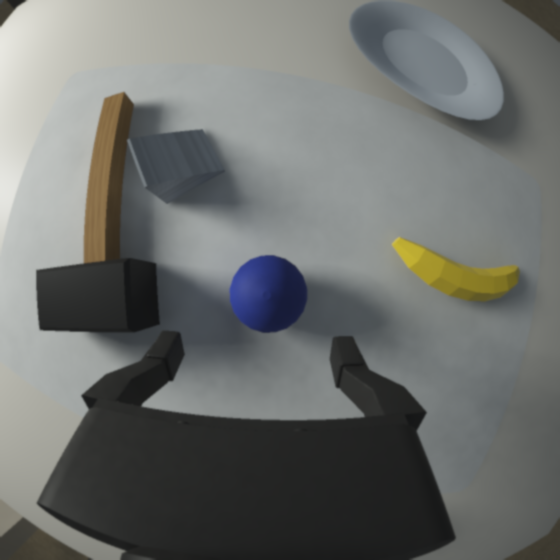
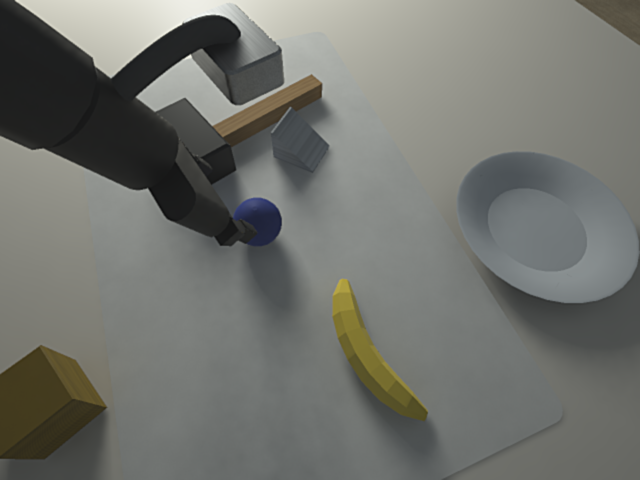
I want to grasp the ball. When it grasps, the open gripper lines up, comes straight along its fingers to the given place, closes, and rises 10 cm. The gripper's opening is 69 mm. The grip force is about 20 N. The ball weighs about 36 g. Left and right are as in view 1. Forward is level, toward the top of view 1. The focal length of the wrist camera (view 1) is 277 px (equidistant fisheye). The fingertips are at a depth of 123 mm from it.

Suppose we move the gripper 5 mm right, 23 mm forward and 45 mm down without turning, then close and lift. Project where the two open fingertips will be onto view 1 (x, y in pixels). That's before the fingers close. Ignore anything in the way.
[214, 293] and [326, 295]

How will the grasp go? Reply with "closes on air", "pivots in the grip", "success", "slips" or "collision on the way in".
success
